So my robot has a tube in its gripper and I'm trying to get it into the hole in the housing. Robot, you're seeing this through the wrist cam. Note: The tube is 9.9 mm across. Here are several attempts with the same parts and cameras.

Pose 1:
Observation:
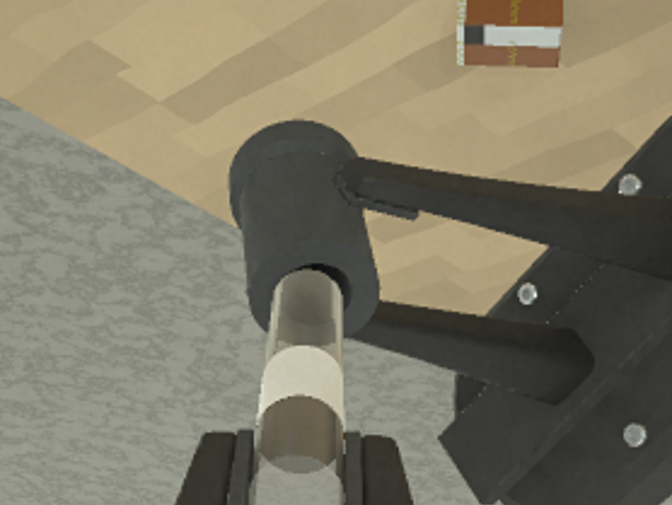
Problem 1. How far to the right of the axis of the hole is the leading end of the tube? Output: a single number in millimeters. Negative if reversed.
-1.1
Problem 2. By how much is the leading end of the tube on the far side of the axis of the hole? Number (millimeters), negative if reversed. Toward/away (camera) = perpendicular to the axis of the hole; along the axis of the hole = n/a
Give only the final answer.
-3.3
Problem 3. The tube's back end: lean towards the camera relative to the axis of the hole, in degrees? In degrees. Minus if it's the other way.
15
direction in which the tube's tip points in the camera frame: [0.01, -0.37, 0.93]

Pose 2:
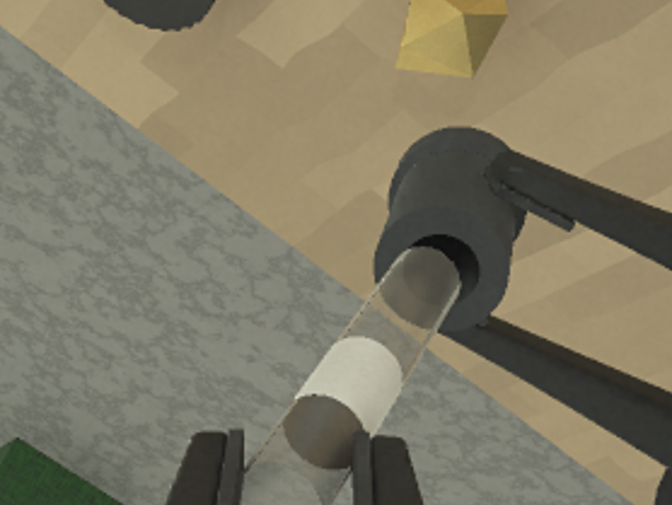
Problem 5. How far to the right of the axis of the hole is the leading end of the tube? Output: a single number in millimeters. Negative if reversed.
-1.6
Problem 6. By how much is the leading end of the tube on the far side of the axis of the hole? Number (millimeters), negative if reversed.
-1.3
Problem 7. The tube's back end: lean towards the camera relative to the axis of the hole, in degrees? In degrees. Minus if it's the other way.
-5
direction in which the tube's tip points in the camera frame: [0.35, -0.44, 0.83]

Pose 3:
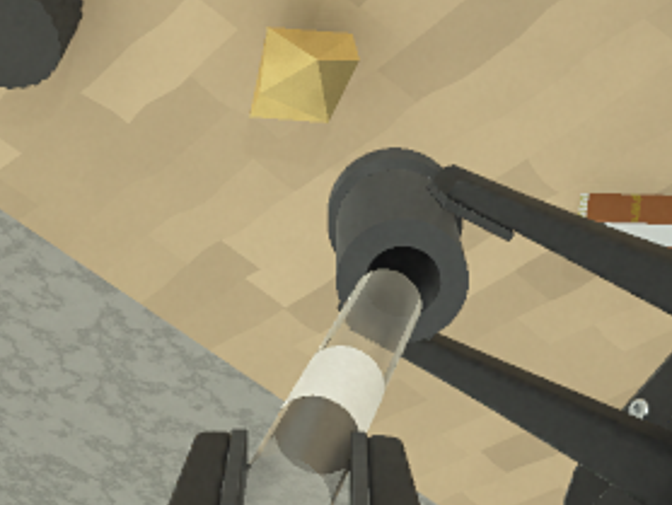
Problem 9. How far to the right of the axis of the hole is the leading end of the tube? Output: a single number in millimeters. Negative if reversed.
-2.3
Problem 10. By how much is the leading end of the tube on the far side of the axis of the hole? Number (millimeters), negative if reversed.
-0.4
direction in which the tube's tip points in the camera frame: [0.24, -0.37, 0.90]
